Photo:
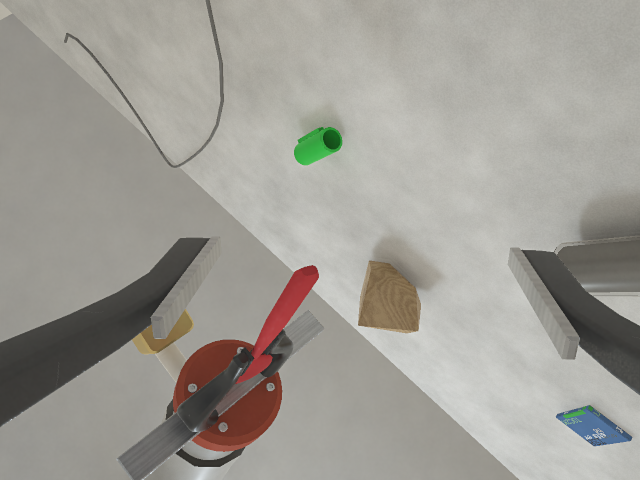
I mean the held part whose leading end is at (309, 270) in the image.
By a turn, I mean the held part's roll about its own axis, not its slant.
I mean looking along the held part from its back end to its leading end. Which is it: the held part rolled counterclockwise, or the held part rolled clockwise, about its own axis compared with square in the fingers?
counterclockwise
